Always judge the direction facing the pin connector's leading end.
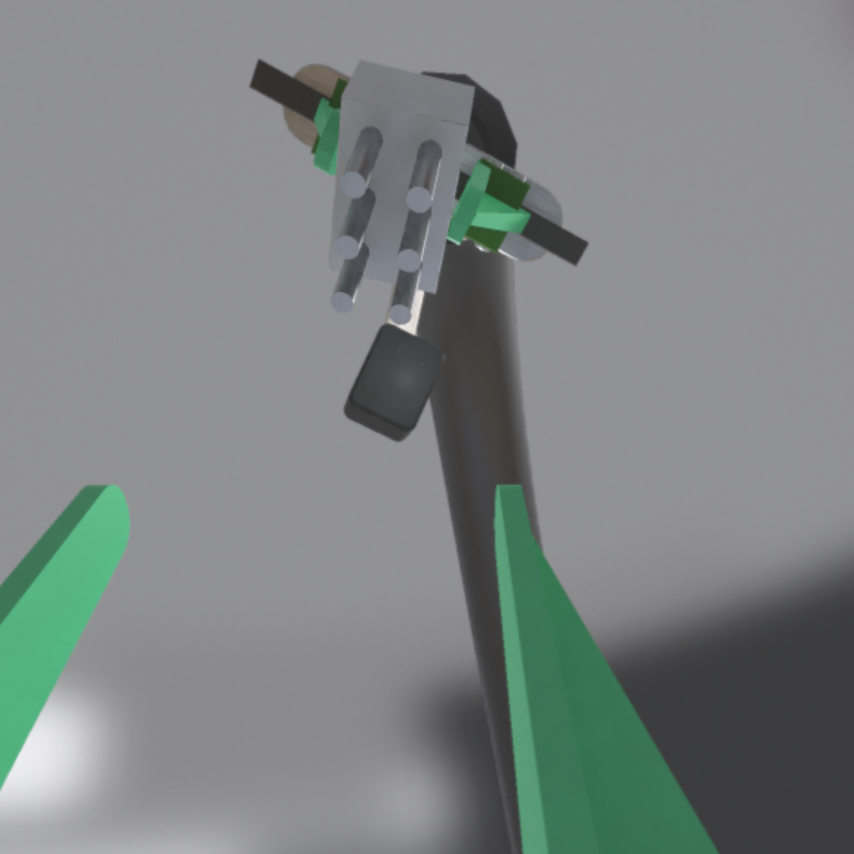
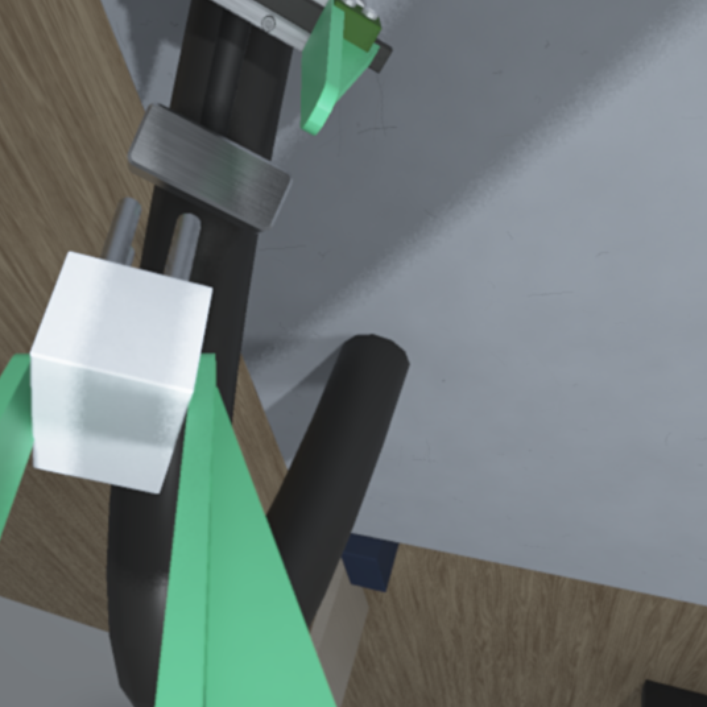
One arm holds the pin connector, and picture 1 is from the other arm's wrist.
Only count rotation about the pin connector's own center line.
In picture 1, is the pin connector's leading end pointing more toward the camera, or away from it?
Toward

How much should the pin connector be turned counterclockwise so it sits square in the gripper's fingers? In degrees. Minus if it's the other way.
-14

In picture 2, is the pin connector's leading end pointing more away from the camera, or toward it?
Away

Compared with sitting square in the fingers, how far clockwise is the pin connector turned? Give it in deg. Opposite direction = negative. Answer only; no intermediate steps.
-14
